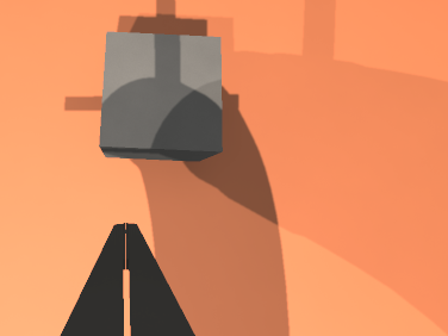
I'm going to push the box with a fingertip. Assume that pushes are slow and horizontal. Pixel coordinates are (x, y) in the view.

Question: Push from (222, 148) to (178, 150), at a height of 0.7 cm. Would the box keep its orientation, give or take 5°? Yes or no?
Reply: No

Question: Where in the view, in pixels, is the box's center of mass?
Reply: (157, 103)

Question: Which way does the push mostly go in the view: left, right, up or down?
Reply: left
